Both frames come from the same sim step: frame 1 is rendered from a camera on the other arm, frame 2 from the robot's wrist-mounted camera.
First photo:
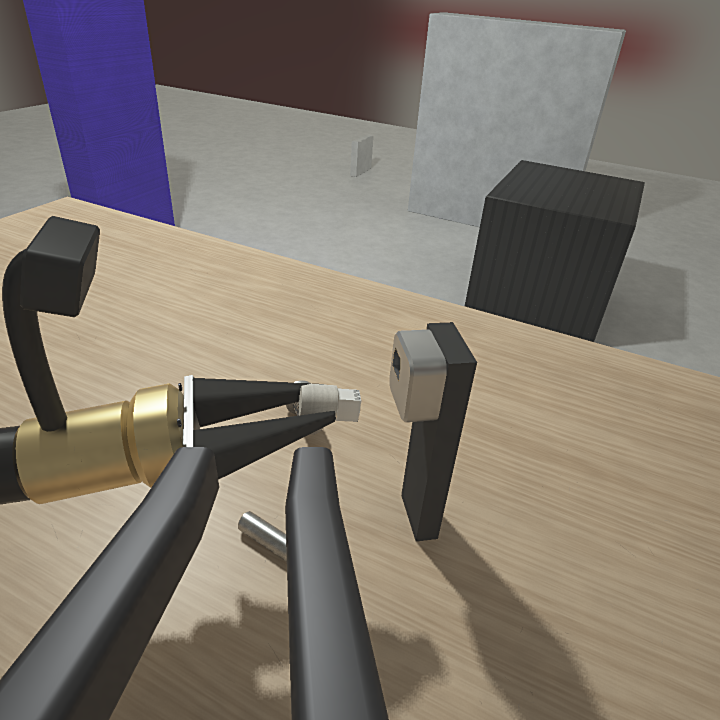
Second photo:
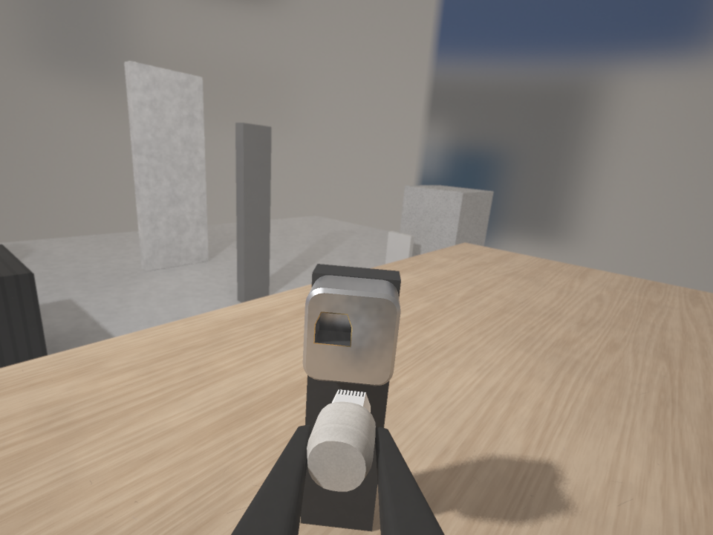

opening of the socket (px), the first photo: [396, 363]
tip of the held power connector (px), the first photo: [358, 404]
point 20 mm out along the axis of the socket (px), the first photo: [365, 364]
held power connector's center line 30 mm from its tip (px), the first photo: [310, 401]
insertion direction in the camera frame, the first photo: [0.98, -0.06, 0.18]
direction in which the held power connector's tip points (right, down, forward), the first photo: [0.98, 0.08, 0.19]
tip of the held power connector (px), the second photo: [351, 407]
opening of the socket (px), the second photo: [333, 329]
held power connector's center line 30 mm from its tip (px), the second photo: [339, 453]
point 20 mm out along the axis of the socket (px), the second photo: [327, 350]
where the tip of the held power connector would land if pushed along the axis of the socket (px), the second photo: [354, 374]
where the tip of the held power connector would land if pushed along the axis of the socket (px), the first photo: [397, 401]
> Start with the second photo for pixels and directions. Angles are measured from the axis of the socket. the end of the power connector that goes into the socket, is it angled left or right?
right
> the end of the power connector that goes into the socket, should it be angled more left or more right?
left
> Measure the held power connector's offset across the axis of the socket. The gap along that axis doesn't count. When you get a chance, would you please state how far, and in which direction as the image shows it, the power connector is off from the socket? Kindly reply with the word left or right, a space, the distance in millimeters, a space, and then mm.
right 13 mm
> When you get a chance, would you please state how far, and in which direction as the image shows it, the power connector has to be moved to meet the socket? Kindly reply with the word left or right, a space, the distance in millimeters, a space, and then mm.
left 13 mm
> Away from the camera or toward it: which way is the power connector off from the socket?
away
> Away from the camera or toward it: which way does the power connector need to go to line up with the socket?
toward
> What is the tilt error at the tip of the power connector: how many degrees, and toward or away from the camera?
6° away from the camera
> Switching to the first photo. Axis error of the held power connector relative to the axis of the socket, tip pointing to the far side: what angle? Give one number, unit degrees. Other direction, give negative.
1
